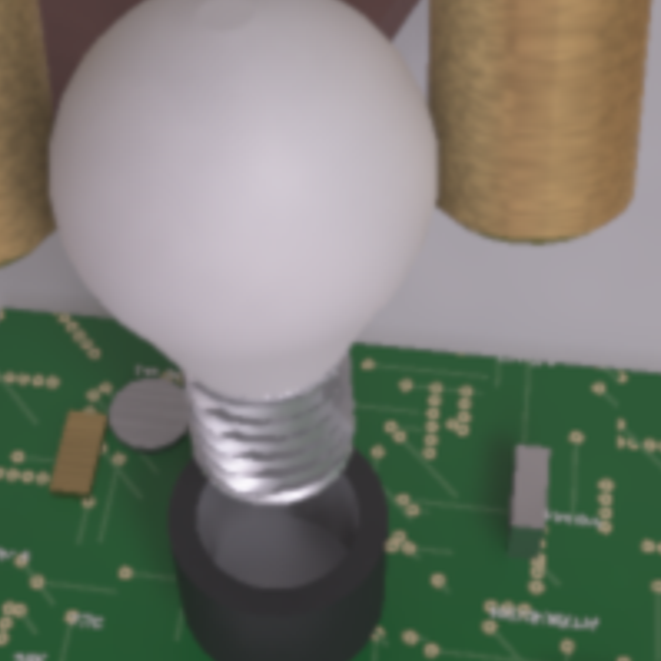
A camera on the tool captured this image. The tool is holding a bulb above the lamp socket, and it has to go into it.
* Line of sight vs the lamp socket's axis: 28°
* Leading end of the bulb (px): (274, 444)
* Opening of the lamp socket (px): (277, 514)
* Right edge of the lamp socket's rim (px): (358, 509)
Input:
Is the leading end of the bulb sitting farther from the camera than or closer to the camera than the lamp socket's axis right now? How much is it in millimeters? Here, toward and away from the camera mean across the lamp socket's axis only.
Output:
1 mm farther
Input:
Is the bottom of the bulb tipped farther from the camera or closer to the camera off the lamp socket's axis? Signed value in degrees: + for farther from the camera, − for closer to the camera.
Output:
-9
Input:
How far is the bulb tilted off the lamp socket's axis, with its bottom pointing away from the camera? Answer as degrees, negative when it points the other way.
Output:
-9
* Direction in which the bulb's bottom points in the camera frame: [0.09, 0.69, 0.71]
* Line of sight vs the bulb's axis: 40°
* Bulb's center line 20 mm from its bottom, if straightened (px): (264, 282)
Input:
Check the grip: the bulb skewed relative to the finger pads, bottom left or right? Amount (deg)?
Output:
2° right
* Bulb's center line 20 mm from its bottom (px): (252, 247)
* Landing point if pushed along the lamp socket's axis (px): (278, 504)
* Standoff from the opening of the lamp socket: 9 mm
